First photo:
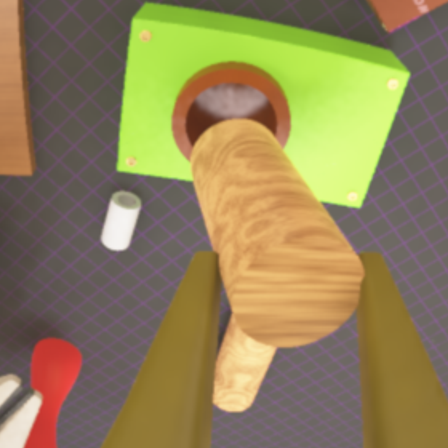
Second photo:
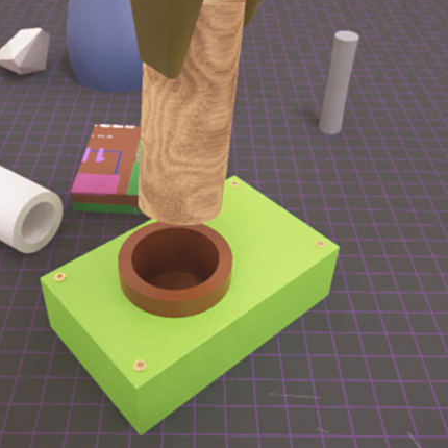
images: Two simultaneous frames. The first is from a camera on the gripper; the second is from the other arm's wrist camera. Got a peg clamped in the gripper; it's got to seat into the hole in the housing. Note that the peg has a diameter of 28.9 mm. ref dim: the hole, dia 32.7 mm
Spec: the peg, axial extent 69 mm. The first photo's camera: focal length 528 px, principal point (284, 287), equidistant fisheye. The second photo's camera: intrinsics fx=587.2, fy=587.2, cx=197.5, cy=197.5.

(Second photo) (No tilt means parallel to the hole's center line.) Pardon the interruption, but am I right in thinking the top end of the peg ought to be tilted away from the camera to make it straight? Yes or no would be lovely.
No

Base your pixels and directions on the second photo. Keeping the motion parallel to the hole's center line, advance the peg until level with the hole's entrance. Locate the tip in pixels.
(180, 256)

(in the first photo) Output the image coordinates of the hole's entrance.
(231, 125)

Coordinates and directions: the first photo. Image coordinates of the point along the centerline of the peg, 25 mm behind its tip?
(253, 198)

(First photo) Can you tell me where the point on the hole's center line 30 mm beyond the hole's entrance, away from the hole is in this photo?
(230, 166)

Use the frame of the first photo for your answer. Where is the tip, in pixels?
(235, 162)

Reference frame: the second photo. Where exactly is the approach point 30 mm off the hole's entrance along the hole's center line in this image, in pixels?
(174, 194)

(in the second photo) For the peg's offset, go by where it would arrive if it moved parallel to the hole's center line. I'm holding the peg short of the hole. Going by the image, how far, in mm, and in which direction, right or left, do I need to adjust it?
1.9 mm, left

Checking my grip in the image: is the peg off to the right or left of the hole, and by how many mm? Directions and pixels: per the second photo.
Right, 1.9 mm

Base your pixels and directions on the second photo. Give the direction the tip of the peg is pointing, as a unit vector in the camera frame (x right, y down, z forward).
[-0.08, 0.88, 0.47]

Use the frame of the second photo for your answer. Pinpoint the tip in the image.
(180, 203)

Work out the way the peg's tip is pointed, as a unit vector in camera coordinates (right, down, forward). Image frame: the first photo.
[-0.27, -0.60, 0.76]

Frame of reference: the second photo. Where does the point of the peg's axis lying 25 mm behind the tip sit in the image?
(185, 136)

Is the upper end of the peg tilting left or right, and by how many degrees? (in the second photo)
Right, 4.0 degrees

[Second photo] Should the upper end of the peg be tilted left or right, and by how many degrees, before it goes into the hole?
Left, 4.0 degrees

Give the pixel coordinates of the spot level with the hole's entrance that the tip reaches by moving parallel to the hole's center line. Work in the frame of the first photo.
(235, 128)

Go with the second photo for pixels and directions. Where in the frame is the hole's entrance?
(175, 257)
